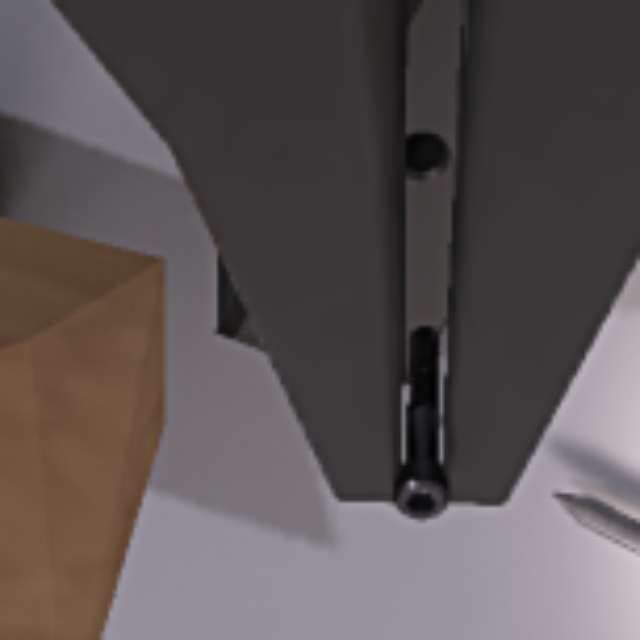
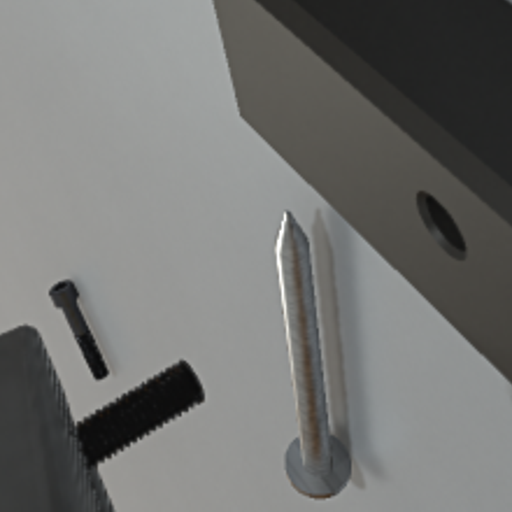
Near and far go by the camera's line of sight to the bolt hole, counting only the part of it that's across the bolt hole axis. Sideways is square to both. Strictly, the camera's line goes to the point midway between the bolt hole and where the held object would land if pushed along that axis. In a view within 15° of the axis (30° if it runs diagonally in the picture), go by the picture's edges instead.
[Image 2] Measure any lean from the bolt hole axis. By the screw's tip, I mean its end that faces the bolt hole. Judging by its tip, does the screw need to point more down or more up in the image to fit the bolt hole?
up
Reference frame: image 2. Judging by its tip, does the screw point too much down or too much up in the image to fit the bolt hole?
down
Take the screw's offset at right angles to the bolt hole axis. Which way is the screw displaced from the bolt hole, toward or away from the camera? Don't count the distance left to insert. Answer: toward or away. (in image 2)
away
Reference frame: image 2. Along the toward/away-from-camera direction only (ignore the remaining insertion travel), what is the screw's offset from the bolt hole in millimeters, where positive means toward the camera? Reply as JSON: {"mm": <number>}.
{"mm": -0.6}
